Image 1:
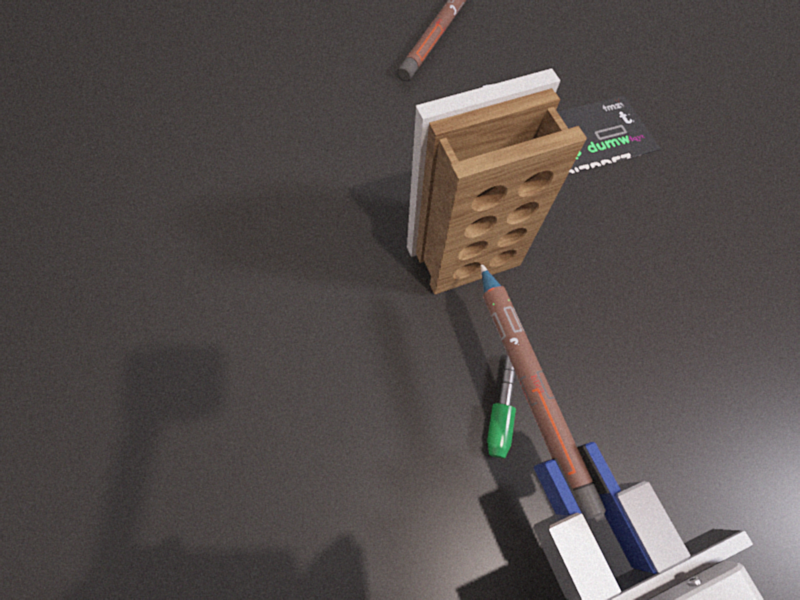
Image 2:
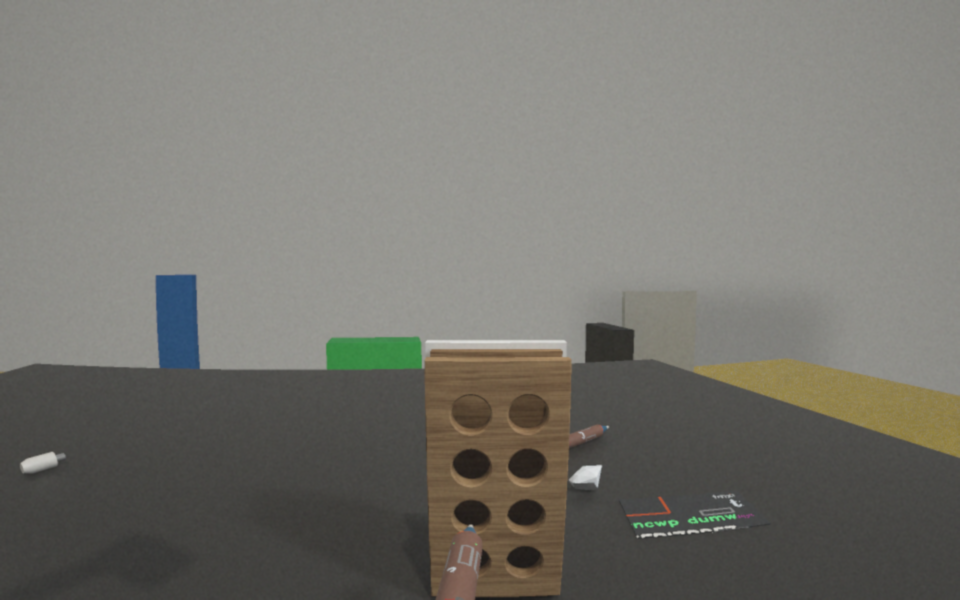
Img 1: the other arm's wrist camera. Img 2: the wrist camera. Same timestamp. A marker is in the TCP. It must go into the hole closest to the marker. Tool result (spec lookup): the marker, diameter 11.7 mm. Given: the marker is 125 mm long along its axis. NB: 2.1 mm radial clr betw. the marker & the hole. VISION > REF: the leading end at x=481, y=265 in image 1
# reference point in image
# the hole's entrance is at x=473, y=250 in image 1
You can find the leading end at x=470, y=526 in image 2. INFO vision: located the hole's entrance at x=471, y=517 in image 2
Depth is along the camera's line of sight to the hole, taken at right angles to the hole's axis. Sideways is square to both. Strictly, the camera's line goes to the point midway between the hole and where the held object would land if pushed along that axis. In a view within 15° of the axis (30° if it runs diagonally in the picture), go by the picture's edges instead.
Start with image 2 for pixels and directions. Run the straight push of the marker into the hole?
Not yet. Swing the marker's rear end 4 deg right and 2 deg away from the camera, pivoting on its leading end. Then slide it straight in.
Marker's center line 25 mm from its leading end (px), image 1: x=500, y=306
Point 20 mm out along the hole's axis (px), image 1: x=489, y=282
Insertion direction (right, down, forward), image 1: [-0.36, -0.86, 0.37]
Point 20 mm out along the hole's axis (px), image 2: x=470, y=540
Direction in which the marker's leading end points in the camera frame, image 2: [0.07, -0.01, 1.00]
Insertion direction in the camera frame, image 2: [0.00, -0.05, 1.00]
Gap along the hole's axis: 10 mm
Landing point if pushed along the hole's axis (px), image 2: x=471, y=515
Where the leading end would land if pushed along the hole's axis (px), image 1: x=473, y=249
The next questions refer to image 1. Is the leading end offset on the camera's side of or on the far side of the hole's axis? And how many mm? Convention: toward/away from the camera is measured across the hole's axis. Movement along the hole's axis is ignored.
1 mm to the camera's side
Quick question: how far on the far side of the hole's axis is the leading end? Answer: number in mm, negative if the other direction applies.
-1
